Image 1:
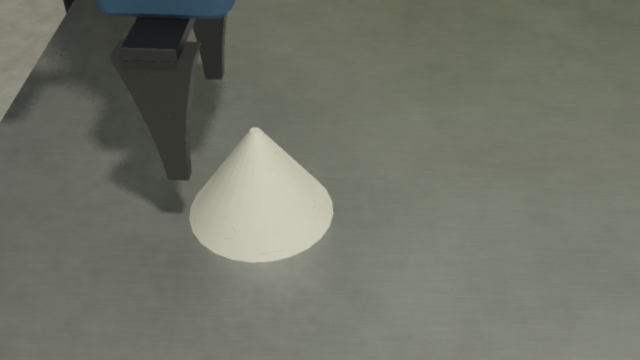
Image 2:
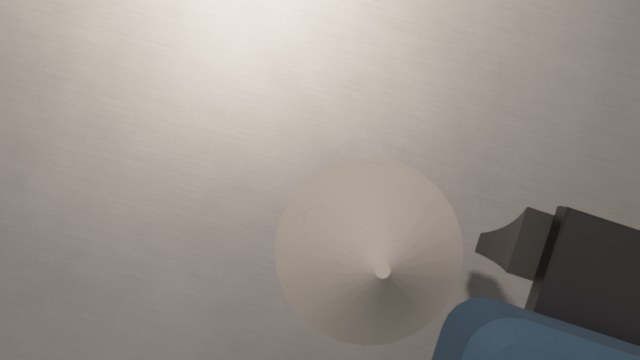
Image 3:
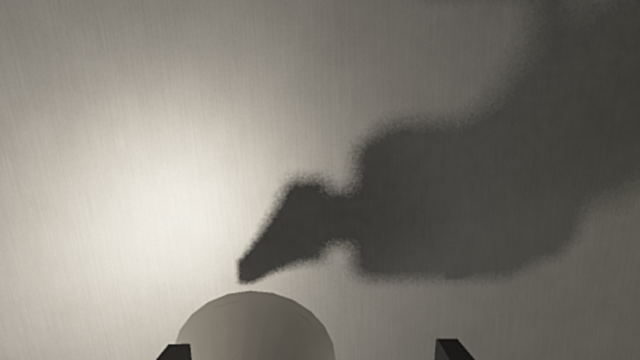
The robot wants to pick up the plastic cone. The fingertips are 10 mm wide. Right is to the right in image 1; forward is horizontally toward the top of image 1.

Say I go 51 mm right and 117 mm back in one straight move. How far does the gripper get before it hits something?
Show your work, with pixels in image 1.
Path of the gripper's tip: (199, 122) to (291, 292)
Height above the table: 35 mm to 35 mm
After 62 mm, a finger hits the plastic cone at (259, 141).
Answer: About 62 mm
